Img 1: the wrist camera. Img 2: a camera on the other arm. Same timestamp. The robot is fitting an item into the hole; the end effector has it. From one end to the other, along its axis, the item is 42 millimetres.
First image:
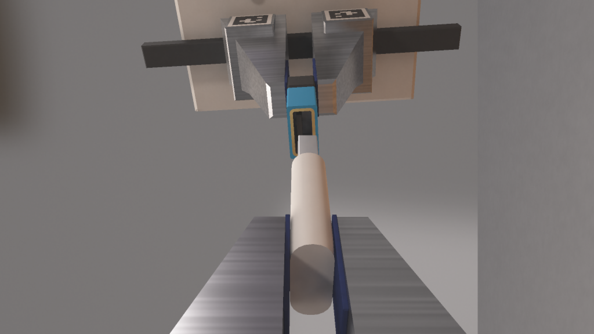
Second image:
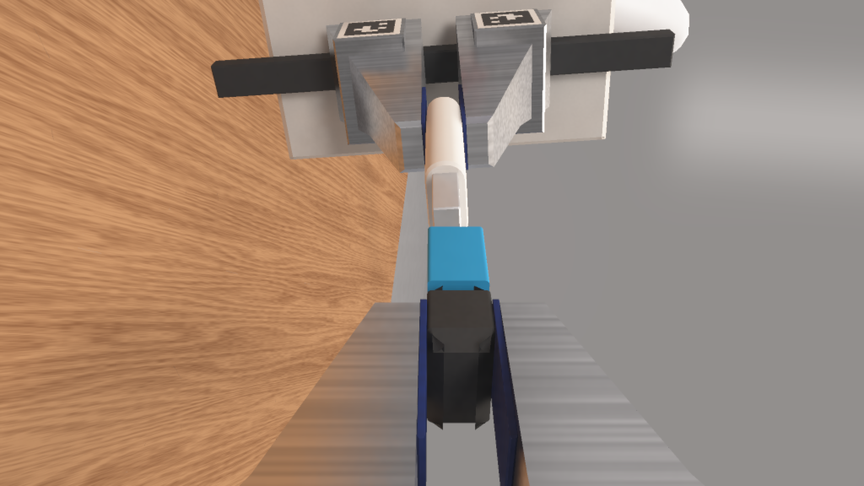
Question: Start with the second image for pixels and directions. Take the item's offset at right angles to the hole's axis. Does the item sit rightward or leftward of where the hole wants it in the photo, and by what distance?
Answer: Leftward, 0.8 mm
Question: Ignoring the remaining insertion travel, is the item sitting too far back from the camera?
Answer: Yes.
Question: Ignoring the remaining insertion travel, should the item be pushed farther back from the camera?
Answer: No.
